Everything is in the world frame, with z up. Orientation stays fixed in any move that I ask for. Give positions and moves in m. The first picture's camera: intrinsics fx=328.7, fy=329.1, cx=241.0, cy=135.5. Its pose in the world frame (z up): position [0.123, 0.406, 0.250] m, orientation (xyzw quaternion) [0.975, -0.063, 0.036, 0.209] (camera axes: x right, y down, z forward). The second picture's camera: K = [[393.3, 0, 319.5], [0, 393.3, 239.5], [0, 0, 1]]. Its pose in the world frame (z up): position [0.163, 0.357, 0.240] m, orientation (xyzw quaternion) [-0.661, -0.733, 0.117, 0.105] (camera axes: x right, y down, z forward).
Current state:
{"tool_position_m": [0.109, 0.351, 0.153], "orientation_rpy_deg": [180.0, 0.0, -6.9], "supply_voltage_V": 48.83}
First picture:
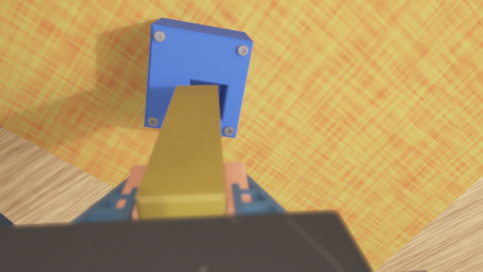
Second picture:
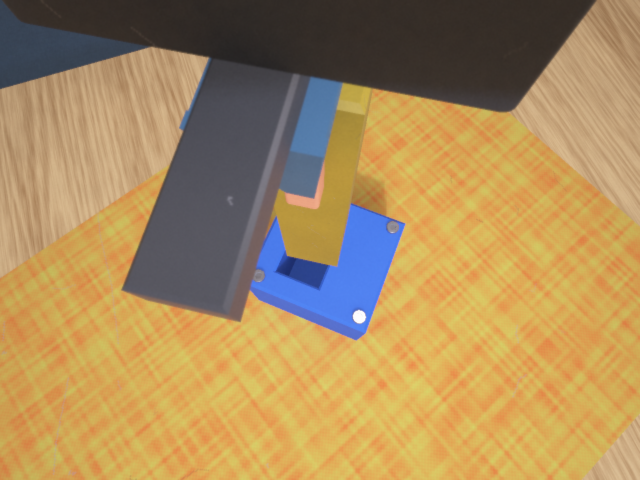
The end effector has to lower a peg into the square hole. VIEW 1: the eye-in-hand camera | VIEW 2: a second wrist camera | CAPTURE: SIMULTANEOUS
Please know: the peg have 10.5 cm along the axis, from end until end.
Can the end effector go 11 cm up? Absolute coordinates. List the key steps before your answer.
Now at [0.109, 0.351, 0.153]
Move by [0.000, 0.000, 0.110]
x: 0.109 + 0.000 = 0.109
y: 0.351 + 0.000 = 0.351
z: 0.153 + 0.110 = 0.263
=> [0.109, 0.351, 0.263]
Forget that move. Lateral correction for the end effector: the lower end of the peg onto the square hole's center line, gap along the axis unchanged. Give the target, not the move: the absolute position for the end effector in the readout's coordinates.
[0.113, 0.346, 0.153]
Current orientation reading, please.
[180.0, 0.0, -6.9]
